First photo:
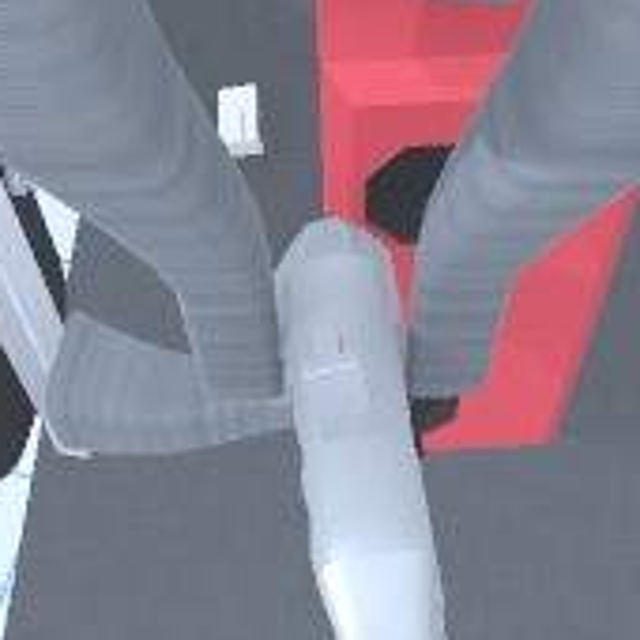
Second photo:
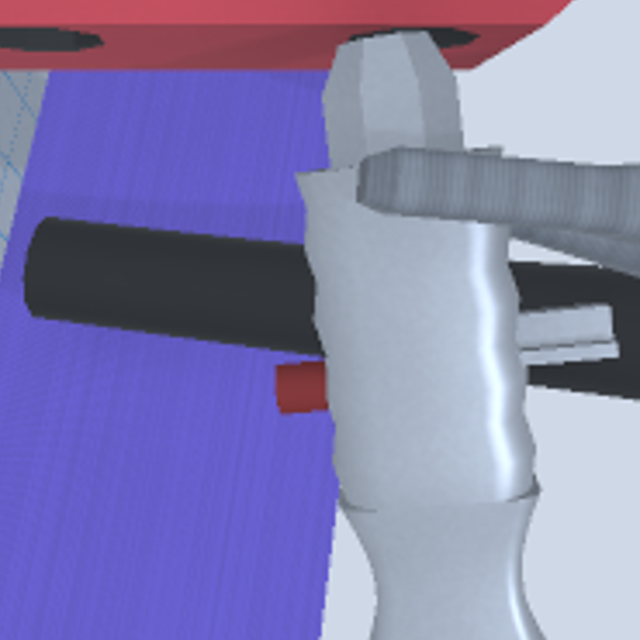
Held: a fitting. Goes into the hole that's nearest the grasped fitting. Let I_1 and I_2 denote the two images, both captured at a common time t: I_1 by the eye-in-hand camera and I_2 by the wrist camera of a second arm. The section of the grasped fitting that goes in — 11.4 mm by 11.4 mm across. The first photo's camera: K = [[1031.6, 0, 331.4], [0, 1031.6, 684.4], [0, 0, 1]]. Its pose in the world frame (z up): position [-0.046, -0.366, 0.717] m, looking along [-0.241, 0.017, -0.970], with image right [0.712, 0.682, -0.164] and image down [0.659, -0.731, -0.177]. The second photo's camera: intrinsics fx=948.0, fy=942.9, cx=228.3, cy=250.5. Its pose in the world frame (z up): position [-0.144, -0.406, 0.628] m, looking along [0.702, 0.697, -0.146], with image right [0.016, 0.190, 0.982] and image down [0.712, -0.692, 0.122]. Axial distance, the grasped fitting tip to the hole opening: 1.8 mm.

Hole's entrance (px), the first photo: (430, 197)
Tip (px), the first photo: (329, 251)
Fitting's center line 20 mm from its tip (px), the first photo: (354, 411)
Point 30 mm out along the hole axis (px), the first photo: (457, 481)
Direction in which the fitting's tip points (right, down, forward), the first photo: [-0.11, -0.90, 0.43]
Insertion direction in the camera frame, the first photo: [-0.05, -0.95, 0.30]
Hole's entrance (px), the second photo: (411, 40)
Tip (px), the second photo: (382, 40)
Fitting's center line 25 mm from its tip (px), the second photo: (415, 318)
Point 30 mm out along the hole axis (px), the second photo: (409, 345)
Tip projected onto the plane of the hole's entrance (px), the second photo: (382, 19)
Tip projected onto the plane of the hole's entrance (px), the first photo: (328, 236)
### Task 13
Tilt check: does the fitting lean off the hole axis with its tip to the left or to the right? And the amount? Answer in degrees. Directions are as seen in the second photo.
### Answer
7.1° left
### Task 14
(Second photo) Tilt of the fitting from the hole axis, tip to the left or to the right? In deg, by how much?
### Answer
7.1° left
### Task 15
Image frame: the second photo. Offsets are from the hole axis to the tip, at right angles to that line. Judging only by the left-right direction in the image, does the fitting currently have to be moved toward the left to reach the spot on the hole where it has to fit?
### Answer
No
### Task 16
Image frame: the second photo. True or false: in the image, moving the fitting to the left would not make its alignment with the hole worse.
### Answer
False
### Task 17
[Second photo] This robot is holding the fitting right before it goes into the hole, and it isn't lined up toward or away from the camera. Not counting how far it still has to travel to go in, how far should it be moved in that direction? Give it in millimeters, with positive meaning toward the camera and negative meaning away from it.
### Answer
-10.3 mm
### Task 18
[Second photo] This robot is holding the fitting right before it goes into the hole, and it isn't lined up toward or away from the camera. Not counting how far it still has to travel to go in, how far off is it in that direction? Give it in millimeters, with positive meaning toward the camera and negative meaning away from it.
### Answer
+10.3 mm
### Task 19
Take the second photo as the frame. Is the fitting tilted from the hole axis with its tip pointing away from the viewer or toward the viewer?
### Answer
Toward
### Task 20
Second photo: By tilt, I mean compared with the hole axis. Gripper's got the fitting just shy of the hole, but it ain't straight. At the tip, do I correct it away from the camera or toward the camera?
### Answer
Away
